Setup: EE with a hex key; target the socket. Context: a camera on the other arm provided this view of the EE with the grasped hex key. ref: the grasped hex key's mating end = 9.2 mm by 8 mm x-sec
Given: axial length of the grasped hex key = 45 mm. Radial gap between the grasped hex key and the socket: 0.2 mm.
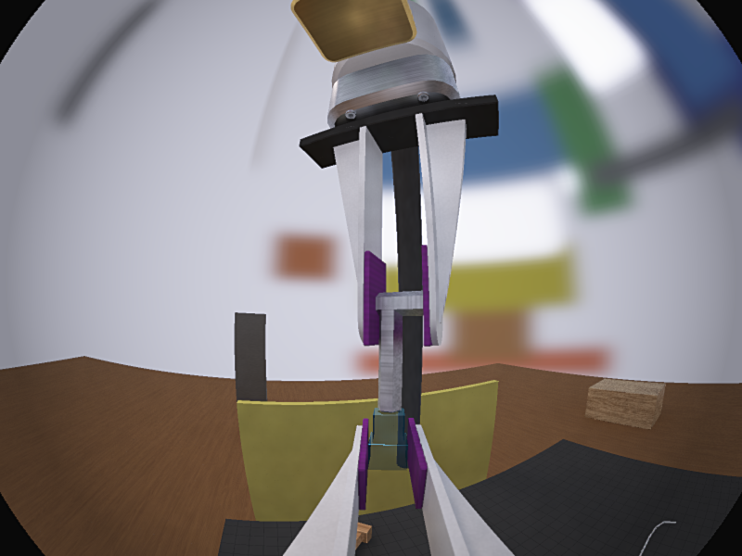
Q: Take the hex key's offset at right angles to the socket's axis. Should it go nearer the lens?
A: No

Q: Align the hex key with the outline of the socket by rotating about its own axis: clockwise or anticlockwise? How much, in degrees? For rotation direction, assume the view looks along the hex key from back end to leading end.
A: 18° anticlockwise

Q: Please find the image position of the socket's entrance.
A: (389, 411)

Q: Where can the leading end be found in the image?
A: (389, 409)

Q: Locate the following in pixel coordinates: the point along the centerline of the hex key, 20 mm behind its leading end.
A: (390, 358)

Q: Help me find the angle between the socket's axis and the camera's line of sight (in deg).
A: 74

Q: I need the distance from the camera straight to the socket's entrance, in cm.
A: 11.1 cm

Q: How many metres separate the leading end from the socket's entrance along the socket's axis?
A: 0.0025 m

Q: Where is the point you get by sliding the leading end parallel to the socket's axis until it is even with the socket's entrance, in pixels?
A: (389, 416)

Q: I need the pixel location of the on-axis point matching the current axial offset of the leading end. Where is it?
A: (389, 405)

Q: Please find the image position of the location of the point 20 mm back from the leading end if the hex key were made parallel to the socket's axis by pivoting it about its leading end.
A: (390, 358)
